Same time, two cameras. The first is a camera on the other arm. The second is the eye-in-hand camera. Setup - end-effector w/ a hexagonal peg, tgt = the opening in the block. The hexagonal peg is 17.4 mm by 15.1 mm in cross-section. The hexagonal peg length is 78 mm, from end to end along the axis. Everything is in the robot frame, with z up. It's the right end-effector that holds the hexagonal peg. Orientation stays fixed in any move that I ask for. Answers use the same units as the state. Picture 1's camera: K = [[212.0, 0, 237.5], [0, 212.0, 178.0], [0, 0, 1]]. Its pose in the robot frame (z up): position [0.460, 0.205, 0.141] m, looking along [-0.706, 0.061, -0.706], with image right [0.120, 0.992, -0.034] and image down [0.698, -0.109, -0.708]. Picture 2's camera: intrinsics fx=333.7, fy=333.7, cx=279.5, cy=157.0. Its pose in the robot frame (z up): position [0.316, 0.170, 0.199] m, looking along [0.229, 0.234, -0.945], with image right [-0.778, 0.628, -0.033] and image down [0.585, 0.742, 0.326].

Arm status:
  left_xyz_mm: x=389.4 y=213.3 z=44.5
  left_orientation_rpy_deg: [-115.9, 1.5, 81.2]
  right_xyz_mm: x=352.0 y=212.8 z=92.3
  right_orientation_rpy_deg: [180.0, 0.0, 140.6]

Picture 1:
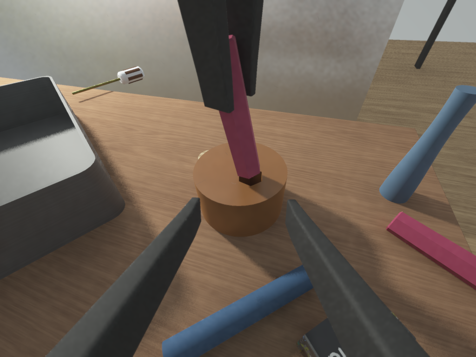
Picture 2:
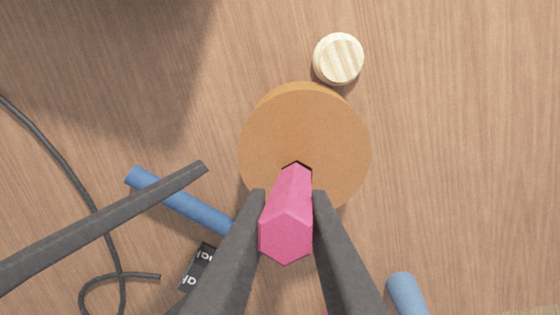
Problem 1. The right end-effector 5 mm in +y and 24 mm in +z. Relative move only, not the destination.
x=0.0 y=5.0 z=24.0
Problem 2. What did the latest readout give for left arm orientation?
[-115.9, 1.5, 81.2]
